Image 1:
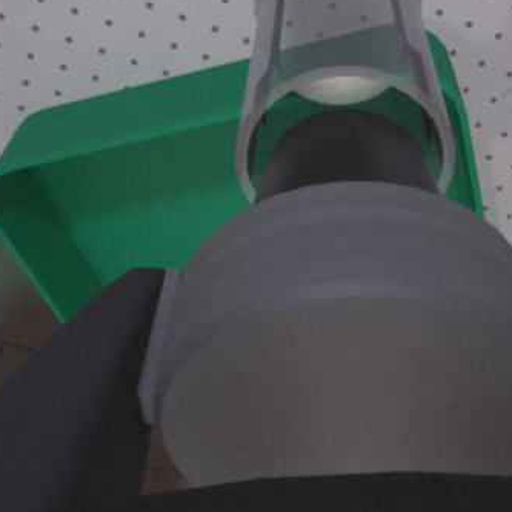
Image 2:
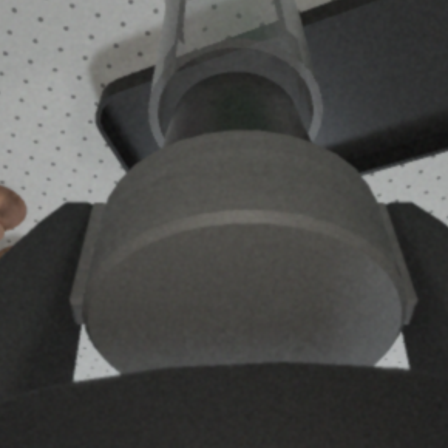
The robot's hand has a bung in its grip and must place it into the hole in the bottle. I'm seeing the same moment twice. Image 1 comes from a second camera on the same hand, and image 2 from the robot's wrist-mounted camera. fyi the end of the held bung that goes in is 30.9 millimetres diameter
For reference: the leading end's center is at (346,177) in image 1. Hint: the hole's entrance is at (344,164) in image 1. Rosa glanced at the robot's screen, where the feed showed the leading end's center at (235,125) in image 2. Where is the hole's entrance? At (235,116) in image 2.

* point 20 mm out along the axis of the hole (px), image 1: (348,248)
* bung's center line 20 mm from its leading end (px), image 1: (350,264)
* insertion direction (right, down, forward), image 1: [0.00, -0.61, 0.80]
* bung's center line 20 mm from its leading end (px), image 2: (238,195)
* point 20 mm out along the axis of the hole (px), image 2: (238,182)
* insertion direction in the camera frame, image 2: [0.00, -0.61, 0.80]
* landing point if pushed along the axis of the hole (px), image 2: (234,116)
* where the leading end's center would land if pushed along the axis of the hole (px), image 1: (345,165)
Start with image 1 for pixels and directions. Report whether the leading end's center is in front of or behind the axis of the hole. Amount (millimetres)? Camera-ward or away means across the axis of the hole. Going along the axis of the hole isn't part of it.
0.1 mm behind
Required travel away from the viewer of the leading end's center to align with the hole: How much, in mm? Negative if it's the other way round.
-0.1
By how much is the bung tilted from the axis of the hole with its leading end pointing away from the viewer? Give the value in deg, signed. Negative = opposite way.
0
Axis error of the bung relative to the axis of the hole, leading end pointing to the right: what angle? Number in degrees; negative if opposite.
0
